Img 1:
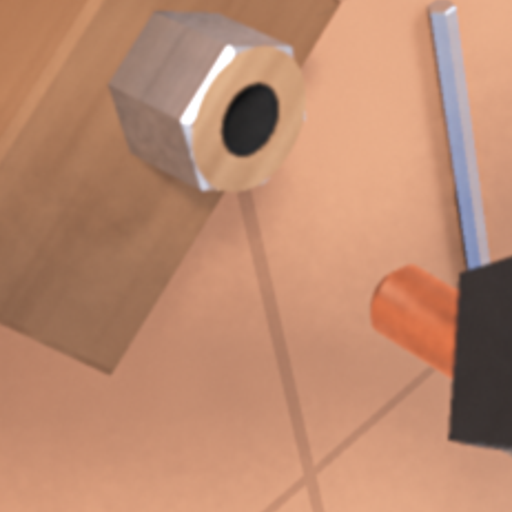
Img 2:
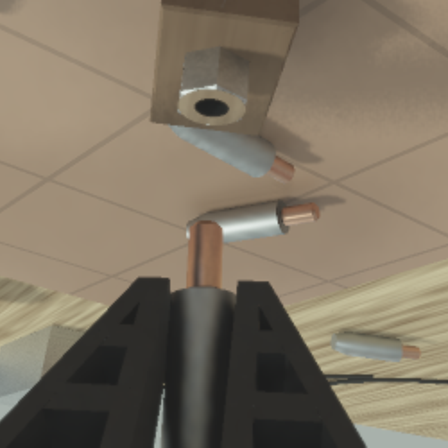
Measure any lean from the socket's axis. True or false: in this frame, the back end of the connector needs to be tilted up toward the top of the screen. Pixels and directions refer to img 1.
True

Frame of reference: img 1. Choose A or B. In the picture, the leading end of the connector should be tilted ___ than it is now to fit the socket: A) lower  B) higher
A

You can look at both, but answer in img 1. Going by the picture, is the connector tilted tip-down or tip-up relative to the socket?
tip-up

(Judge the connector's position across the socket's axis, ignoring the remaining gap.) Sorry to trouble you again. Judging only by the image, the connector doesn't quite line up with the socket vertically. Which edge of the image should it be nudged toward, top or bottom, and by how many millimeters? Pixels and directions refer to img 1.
Top, 6.7 mm
